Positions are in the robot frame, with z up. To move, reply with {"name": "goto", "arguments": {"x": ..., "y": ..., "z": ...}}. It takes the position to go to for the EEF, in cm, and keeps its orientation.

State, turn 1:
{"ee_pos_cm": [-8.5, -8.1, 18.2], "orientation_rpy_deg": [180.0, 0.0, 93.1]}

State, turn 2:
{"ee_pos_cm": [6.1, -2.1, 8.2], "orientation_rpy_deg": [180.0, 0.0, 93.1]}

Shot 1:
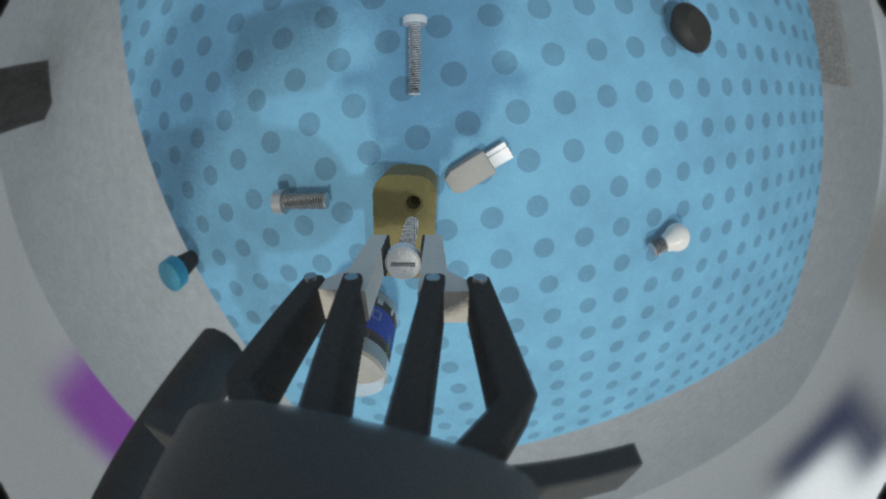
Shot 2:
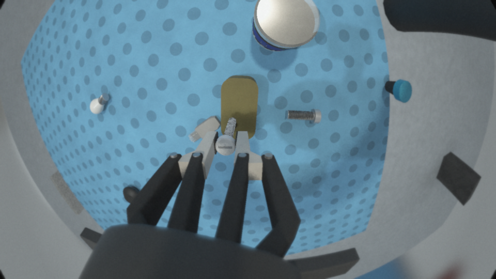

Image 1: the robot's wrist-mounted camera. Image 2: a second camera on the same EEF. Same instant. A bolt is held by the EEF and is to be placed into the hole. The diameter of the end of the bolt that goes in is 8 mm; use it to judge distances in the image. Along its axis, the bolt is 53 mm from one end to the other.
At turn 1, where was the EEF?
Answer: [-8.5, -8.1, 18.2]
